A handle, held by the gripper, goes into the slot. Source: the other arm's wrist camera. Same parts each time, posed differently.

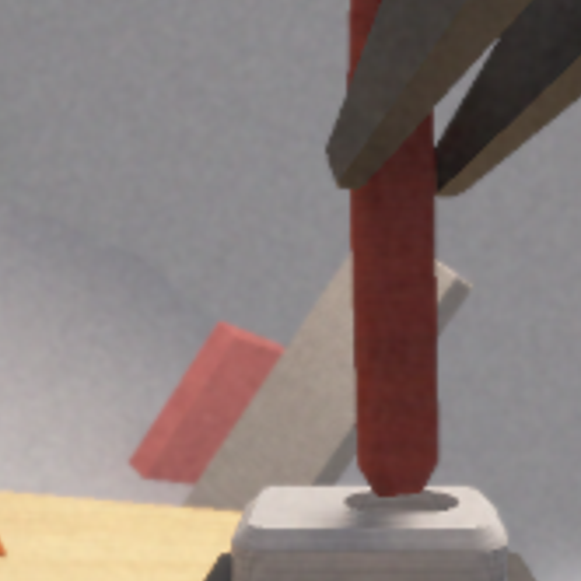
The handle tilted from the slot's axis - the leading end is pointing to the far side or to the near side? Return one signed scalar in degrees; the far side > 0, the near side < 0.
-2.9

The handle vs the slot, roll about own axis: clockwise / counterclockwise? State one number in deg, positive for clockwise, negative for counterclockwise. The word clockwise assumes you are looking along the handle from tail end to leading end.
-25.2

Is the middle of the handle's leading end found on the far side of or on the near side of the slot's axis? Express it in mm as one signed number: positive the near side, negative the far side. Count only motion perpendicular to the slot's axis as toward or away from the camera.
+2.2

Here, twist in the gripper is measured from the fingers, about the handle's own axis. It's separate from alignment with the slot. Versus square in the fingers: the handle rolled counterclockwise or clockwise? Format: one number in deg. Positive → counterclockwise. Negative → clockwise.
-7.9

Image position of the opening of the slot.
[401, 501]

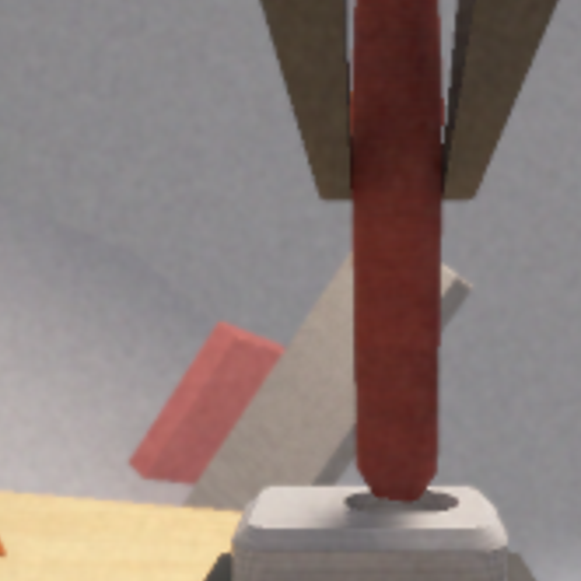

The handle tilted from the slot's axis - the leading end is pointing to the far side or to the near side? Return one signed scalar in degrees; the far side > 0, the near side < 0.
+6.1

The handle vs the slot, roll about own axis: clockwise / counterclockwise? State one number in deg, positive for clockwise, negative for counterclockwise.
+22.5

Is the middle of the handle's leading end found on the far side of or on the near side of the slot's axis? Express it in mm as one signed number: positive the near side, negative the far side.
+0.1

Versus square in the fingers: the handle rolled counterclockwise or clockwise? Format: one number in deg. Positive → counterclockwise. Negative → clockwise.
-22.5

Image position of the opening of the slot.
[401, 501]

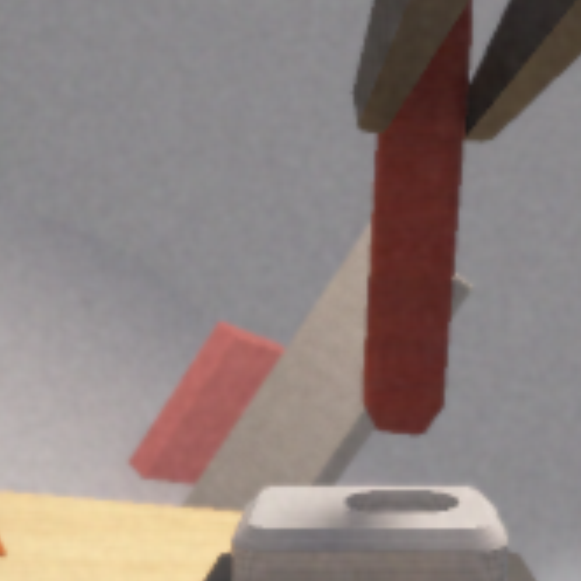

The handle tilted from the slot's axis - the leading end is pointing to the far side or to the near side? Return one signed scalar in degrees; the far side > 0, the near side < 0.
+0.2

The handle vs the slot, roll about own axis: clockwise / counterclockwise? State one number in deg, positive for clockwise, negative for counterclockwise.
+8.4

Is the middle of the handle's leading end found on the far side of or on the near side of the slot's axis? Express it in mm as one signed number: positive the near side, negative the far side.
-3.6

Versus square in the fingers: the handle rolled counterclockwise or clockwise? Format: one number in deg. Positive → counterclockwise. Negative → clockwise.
-27.1

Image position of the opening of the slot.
[401, 501]
